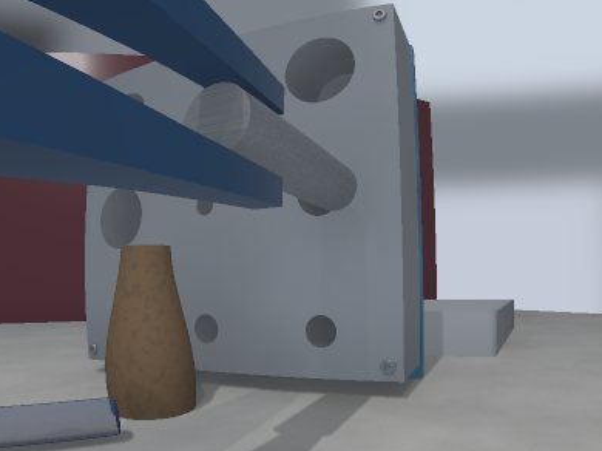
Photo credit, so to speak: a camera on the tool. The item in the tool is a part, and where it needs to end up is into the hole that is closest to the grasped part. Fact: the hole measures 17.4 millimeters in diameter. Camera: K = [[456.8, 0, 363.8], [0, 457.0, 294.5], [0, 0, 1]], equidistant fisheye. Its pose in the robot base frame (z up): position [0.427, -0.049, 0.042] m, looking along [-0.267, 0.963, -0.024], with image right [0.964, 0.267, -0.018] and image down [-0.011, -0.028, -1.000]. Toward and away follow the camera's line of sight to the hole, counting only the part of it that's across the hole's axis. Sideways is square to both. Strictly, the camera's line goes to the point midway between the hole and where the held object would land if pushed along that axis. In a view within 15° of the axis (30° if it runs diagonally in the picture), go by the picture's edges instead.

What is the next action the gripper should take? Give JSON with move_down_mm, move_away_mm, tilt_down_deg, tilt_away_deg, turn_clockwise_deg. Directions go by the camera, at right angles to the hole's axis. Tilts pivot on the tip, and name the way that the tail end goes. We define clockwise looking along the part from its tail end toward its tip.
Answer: {"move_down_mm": 4.4, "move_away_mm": 8.0, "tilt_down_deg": 0, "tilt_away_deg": 0, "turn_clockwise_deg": 0}
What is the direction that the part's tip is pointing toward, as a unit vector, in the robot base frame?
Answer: [0.00, 1.00, 0.00]
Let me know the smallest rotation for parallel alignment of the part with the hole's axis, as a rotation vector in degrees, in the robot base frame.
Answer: [0, 0, 0]
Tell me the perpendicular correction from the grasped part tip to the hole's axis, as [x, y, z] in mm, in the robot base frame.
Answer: [-9.2, 0.0, 0.4]
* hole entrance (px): (318, 192)
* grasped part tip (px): (333, 187)
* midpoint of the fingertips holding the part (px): (271, 147)
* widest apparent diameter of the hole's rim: 47 px
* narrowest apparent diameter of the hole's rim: 42 px
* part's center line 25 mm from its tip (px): (305, 170)
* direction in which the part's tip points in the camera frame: [0.27, -0.03, 0.96]
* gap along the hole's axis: 9.1 mm
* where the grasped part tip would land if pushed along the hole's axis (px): (342, 191)
